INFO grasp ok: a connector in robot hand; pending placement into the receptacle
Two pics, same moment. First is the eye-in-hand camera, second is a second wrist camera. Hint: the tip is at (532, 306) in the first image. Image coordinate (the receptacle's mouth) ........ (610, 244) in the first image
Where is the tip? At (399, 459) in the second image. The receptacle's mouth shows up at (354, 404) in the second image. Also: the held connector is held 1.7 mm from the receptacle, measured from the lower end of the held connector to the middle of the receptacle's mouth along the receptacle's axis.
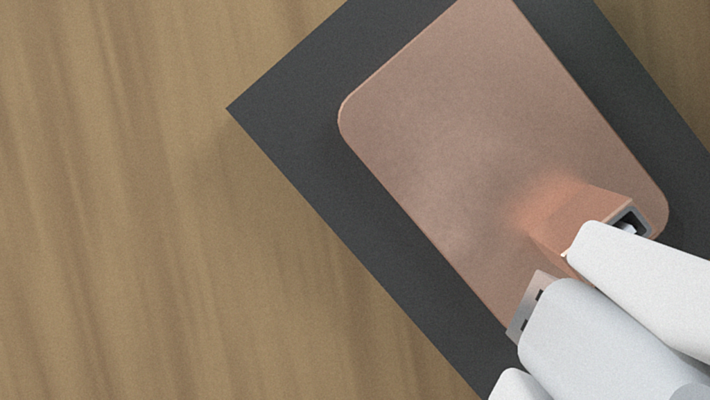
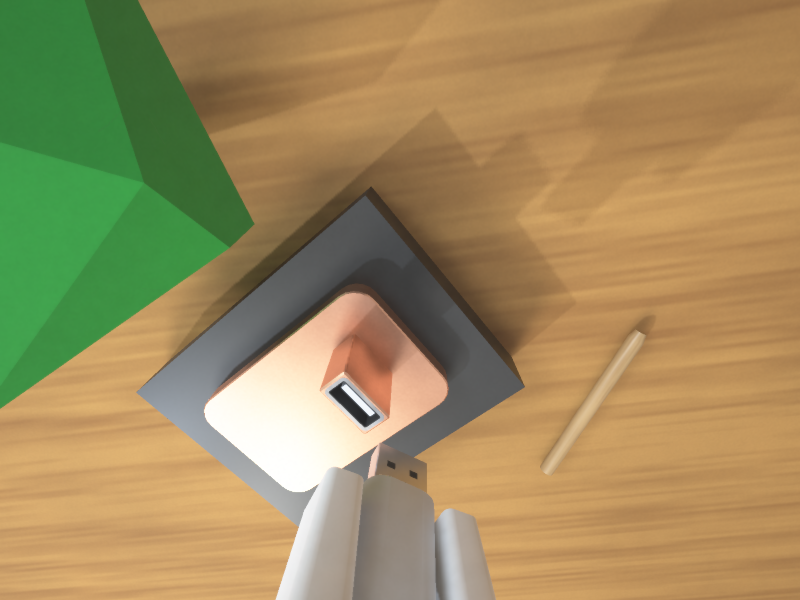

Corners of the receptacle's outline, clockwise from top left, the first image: (572, 257), (630, 209), (647, 230), (589, 278)
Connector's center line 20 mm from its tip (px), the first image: (583, 346)
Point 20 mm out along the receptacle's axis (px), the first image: (671, 275)
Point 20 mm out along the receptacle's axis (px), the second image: (341, 472)
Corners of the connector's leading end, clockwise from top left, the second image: (379, 441), (427, 462), (418, 476), (371, 455)
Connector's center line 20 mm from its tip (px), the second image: (392, 533)
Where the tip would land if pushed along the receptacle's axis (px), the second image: (399, 454)
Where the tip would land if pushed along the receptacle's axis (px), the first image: (529, 303)

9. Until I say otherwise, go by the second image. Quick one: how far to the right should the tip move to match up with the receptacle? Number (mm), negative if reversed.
-11.1

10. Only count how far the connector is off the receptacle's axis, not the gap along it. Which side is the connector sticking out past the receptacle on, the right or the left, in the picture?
right

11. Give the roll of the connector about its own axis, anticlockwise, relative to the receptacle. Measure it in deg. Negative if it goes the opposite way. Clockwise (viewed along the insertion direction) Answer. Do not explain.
24

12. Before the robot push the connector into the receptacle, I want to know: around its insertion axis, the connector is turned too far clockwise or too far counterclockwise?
Too far counterclockwise

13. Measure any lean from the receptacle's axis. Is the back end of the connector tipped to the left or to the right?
left

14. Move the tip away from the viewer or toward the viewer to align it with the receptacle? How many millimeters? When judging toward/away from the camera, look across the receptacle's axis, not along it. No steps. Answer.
12.3 mm toward

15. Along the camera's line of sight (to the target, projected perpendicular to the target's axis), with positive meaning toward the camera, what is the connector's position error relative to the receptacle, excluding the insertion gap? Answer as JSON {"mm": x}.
{"mm": -12.3}

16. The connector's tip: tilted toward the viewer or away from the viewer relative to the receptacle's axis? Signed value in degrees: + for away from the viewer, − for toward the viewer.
2

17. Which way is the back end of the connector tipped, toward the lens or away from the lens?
Toward the lens
